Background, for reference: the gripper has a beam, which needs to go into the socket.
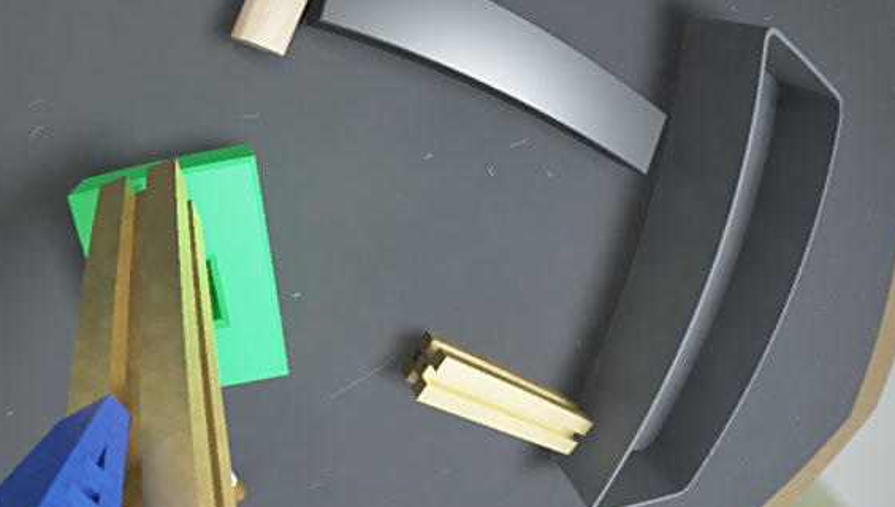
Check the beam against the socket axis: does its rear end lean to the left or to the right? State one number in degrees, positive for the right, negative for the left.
+6
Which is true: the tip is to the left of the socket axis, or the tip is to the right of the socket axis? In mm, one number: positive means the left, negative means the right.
+12.6
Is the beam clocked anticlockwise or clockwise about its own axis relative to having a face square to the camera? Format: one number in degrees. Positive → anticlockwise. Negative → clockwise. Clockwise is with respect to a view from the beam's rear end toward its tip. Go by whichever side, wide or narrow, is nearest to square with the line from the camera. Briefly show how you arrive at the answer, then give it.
Across its tip, its midline runs from (115, 215) to (188, 190)
Square to the camera, that would run from (112, 202) to (190, 203)
So it's rolled about 23° anticlockwise
=> +23
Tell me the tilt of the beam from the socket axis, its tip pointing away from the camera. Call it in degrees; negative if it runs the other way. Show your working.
If it were straight, the beam would be seen about 16° from end-on
It's seen about 32° from end-on
Its rear end leans 32 - 16 = 16° further from the camera, so its tip points nearer to the camera
=> -16
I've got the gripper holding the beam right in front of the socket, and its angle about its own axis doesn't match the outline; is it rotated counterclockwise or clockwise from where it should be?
It's rotated 7° counterclockwise from where it should be.
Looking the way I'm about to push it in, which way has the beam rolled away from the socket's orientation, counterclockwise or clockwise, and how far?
Counterclockwise, 7°.
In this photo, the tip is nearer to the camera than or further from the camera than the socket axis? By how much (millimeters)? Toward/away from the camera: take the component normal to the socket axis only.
30.2 mm nearer
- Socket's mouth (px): (182, 299)
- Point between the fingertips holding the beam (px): (166, 485)
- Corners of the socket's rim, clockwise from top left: (140, 275), (209, 261), (222, 322), (157, 334)
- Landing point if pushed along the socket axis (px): (154, 194)
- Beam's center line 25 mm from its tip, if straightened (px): (141, 233)
